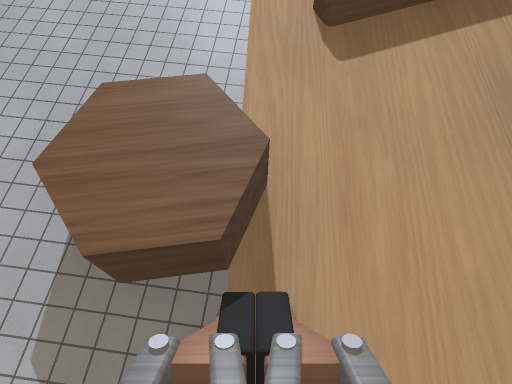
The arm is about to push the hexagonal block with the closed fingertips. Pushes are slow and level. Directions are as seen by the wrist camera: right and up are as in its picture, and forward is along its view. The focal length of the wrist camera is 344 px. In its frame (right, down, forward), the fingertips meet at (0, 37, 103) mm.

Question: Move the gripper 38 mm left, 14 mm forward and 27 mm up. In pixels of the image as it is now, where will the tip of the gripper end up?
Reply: (142, 221)

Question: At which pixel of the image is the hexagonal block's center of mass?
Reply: (164, 175)

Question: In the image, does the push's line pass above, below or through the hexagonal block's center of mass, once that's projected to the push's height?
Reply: Below it

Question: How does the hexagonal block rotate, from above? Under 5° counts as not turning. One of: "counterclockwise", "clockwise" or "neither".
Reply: clockwise
